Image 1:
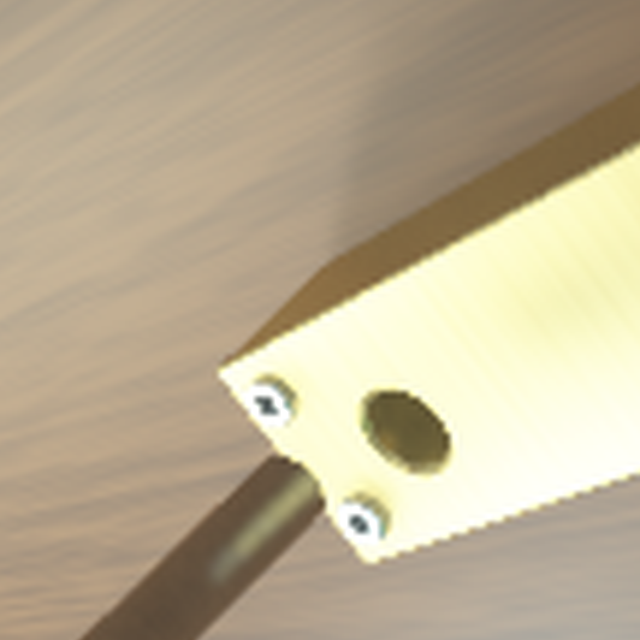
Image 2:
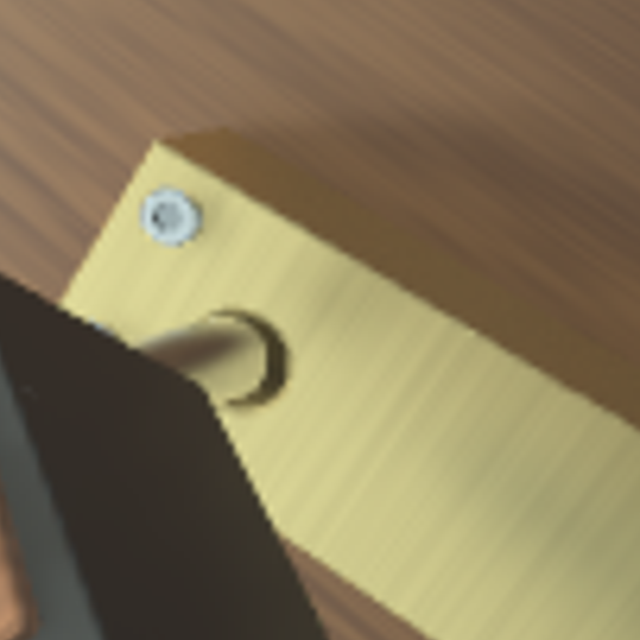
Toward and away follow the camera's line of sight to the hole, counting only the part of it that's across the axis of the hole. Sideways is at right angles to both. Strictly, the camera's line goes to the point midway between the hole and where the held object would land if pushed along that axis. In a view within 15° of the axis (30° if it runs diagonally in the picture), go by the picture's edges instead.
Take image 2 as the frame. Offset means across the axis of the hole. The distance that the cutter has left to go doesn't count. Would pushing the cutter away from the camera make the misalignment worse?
No
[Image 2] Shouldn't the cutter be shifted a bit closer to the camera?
No
